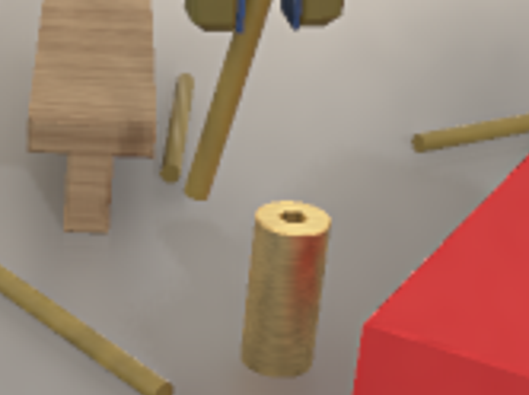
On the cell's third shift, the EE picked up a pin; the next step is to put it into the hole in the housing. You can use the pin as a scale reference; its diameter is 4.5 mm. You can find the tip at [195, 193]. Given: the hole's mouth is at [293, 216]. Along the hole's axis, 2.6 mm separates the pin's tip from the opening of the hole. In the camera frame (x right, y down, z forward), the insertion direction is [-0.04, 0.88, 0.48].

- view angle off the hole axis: 64 degrees
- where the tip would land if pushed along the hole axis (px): [194, 207]
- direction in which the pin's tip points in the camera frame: [-0.22, 0.80, 0.56]
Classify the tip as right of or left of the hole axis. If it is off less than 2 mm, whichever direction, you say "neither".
left
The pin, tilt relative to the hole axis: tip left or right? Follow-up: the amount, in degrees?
left, 11 degrees
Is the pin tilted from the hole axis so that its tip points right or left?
left
